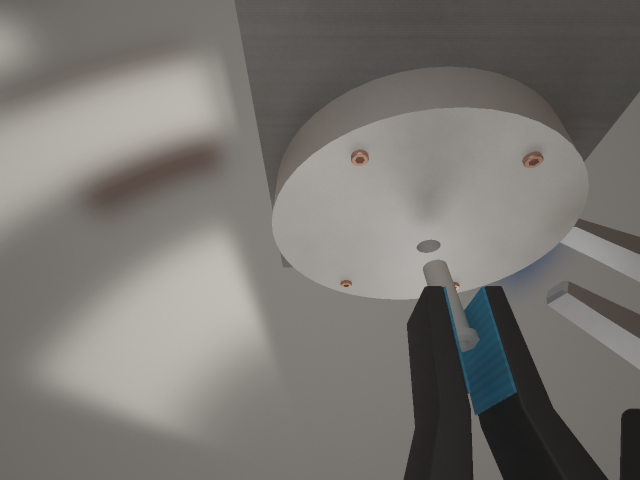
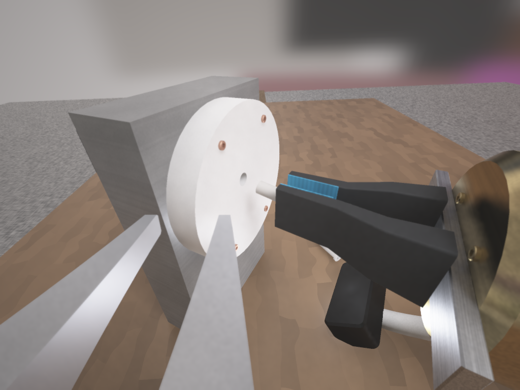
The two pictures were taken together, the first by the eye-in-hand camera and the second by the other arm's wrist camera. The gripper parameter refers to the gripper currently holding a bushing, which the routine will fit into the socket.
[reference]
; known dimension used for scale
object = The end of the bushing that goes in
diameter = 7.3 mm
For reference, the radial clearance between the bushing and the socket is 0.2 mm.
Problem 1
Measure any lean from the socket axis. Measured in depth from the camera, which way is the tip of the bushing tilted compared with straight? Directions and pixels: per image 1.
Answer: Away from the camera

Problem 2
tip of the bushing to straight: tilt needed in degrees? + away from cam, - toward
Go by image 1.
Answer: -7°

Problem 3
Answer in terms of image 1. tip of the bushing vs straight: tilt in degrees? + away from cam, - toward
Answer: +7°

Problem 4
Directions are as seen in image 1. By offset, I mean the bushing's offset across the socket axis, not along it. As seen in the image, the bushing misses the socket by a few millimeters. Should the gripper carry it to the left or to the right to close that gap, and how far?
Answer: To the left, 0.7 mm

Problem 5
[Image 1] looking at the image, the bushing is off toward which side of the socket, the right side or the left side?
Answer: the right side

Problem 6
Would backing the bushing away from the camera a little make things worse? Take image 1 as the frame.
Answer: No

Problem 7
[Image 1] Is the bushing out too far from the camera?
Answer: No

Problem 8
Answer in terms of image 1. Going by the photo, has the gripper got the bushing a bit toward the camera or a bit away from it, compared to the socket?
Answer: A bit toward the camera, 2.5 mm.

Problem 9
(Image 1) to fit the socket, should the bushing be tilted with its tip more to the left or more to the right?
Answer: right

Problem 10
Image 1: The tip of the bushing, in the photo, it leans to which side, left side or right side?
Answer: left
